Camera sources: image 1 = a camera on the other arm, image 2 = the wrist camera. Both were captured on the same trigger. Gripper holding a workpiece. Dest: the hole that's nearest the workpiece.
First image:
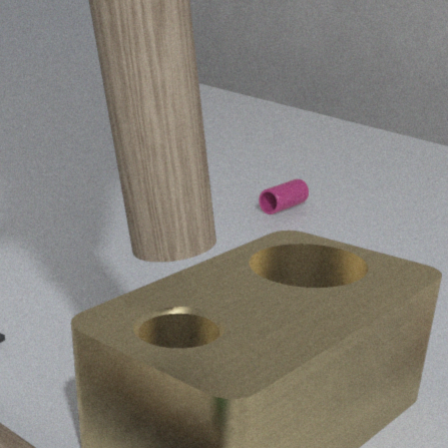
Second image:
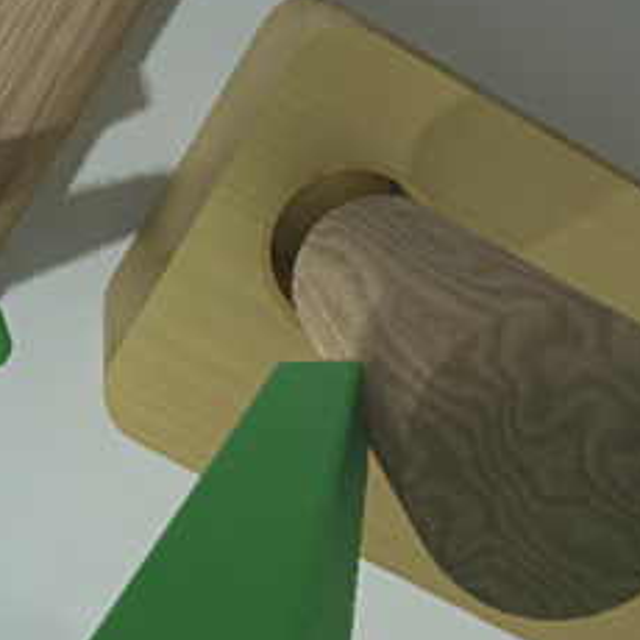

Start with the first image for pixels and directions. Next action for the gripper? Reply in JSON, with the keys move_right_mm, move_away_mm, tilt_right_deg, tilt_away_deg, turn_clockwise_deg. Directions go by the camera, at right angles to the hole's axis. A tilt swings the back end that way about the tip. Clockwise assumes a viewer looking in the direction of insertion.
{"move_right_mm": 1.2, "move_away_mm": -0.9, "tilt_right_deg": 8, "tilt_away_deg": 0, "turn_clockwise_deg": 0}
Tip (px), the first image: (174, 245)
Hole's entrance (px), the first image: (178, 326)
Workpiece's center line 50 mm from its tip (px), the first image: (144, 34)
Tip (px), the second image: (381, 284)
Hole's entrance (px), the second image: (353, 252)
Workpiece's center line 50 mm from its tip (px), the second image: (441, 343)
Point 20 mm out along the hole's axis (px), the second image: (373, 289)
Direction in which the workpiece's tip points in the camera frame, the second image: [-0.17, -0.02, 0.99]
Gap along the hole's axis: 22.8 mm
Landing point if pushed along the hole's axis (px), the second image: (357, 242)
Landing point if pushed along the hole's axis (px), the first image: (174, 325)
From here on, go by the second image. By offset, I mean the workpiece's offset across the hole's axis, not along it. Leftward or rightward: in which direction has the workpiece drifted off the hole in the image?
Rightward
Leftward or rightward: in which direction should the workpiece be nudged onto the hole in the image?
Leftward
